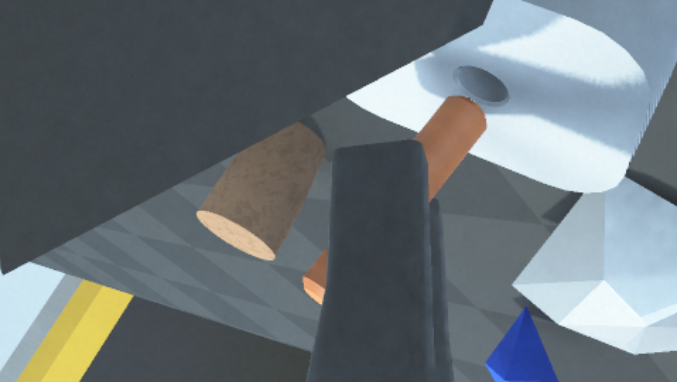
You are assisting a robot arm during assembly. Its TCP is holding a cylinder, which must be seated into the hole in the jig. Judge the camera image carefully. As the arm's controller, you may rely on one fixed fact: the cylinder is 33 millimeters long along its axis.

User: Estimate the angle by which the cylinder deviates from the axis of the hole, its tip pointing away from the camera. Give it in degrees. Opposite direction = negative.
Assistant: -4.2
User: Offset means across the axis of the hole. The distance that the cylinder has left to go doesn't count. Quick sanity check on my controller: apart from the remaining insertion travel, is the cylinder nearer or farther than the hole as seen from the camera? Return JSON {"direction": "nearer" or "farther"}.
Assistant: {"direction": "farther"}
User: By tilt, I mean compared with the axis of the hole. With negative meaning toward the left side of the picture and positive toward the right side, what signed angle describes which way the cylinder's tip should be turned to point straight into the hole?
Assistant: -9.2°
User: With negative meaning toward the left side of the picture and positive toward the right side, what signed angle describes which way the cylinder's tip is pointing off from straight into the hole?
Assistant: +9.2°
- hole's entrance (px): (481, 86)
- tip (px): (470, 108)
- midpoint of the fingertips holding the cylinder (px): (391, 187)
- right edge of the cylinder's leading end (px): (484, 118)
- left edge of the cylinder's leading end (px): (456, 97)
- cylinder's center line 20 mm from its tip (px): (382, 220)
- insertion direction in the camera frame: [0.45, -0.85, 0.28]
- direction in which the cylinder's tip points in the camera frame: [0.60, -0.77, 0.21]
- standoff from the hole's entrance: 2.6 mm
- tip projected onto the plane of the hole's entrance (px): (479, 93)
